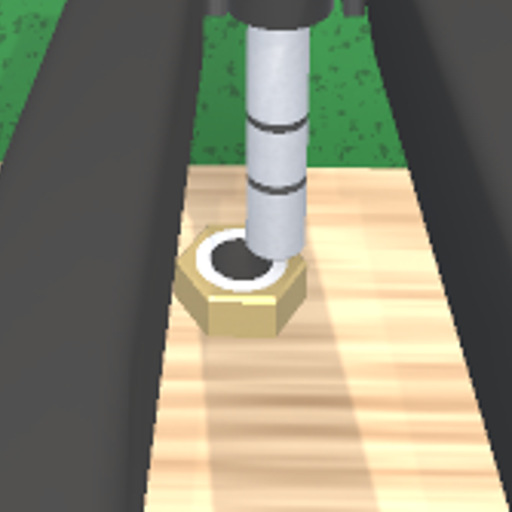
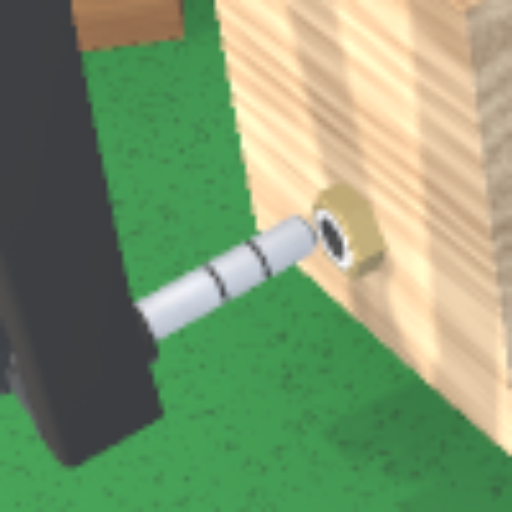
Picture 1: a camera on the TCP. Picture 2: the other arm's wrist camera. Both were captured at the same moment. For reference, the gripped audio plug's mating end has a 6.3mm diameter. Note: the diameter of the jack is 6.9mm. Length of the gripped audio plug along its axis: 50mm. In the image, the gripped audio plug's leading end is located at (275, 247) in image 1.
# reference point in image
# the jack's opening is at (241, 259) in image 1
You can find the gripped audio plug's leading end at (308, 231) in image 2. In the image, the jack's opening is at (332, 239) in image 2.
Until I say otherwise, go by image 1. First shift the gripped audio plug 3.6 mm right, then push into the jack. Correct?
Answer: No. That move goes the wrong way. Swing the gripped audio plug's back end 3° towards the camera, pivoting on its tip. Move the gripped audio plug 3.6 mm left. Then slide it straight in.
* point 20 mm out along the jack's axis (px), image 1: (246, 106)
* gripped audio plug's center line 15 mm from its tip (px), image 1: (277, 128)
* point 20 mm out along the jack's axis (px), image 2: (217, 295)
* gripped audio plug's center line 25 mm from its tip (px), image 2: (167, 310)
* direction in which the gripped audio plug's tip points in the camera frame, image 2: [0.76, -0.43, 0.49]
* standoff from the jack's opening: 2.0 mm
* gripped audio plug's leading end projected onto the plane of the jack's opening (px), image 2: (319, 225)
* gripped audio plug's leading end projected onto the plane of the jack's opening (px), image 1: (274, 262)
